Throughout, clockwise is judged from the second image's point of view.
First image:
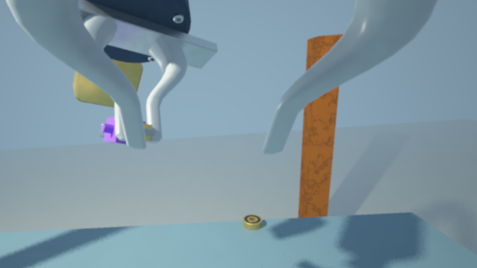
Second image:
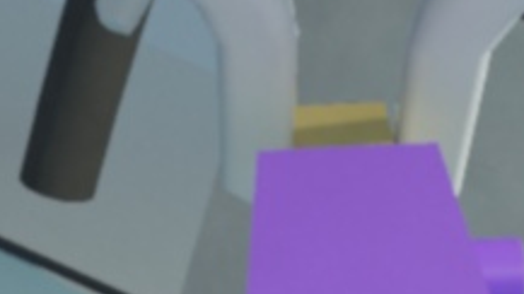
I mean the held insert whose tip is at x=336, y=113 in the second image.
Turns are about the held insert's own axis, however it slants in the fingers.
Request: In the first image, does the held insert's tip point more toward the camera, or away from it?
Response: Toward
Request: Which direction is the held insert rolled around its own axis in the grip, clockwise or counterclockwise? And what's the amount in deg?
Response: 5° counterclockwise
